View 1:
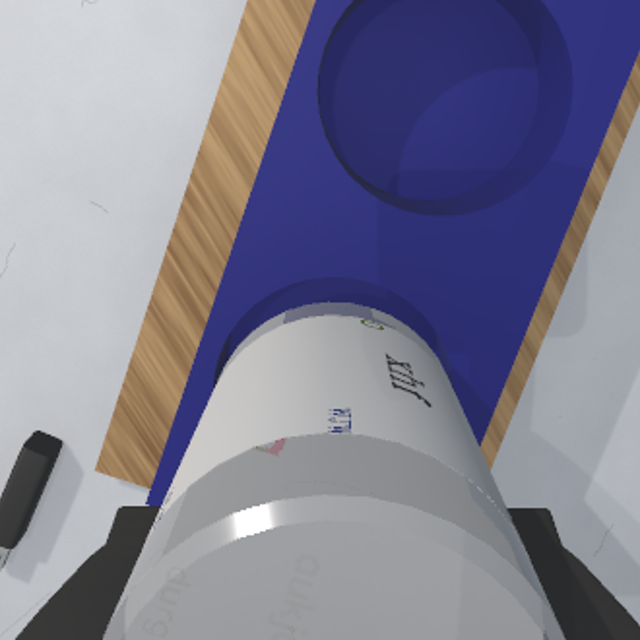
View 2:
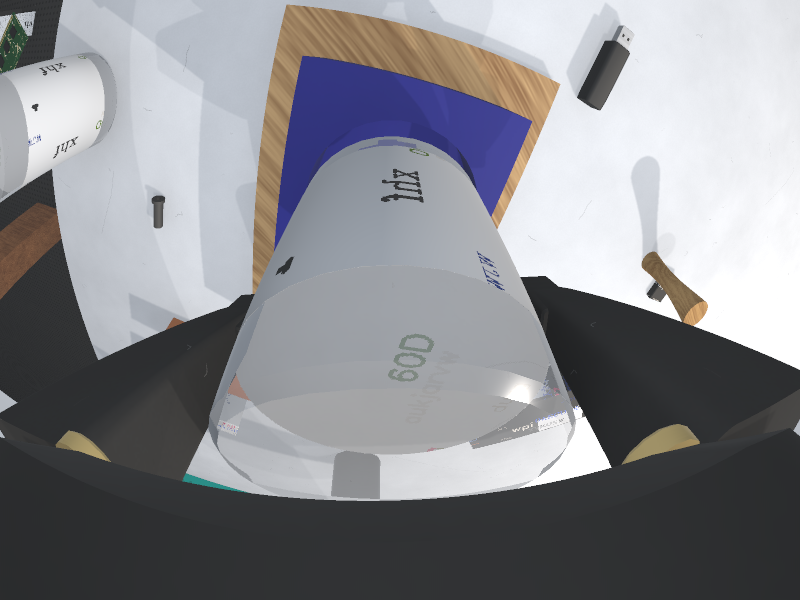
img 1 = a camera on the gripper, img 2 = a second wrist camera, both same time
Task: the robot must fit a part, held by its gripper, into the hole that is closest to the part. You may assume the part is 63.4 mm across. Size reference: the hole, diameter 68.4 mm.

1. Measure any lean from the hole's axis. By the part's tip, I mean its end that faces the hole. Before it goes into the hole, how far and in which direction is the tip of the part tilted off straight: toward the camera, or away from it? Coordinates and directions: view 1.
2° away from the camera
